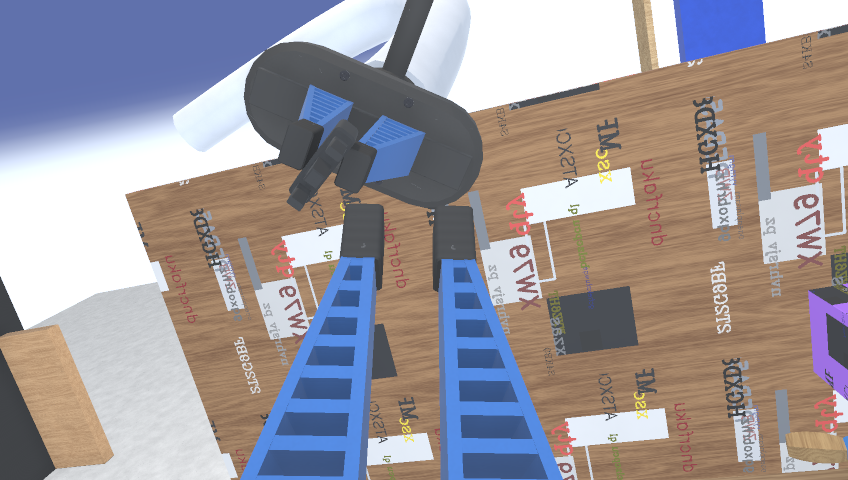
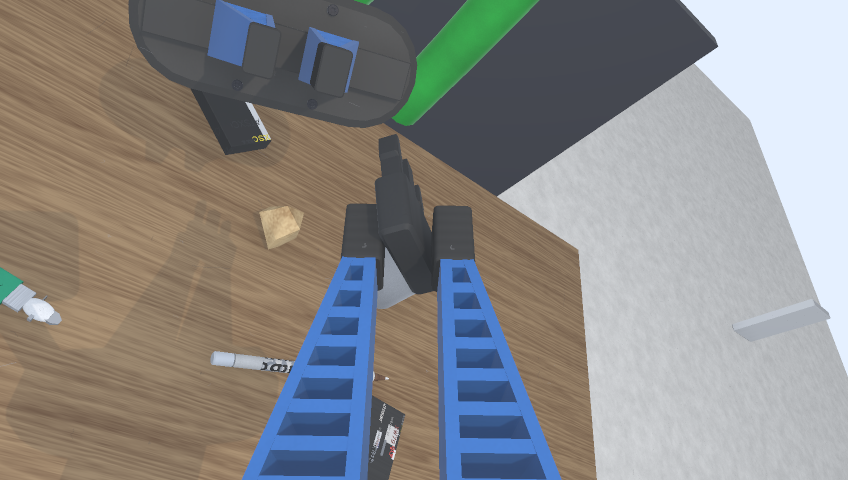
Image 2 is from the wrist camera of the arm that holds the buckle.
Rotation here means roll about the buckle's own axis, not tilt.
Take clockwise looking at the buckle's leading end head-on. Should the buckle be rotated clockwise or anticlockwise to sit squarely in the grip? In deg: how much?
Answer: 17° anticlockwise
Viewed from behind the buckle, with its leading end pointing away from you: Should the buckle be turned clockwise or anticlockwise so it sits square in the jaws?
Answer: clockwise
